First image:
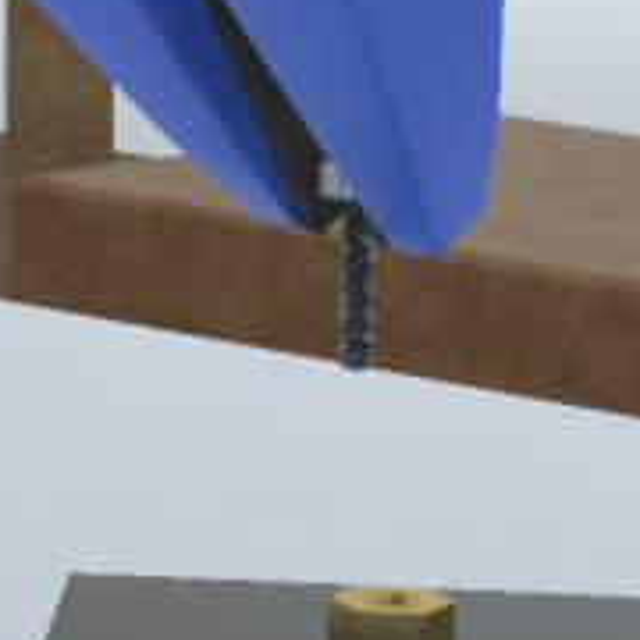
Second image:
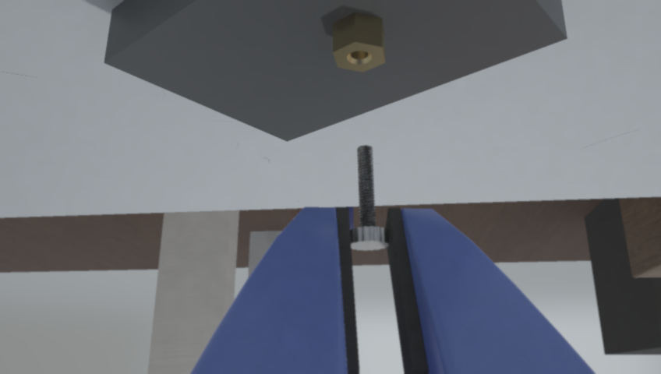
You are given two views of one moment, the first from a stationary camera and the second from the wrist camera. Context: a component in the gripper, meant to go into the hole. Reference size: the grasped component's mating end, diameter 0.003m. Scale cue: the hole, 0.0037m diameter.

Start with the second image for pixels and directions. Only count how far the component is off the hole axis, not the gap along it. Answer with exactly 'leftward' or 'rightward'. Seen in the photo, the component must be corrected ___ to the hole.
leftward

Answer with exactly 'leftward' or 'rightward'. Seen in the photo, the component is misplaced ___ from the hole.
rightward

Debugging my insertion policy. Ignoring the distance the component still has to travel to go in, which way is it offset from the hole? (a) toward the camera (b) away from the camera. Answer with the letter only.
a
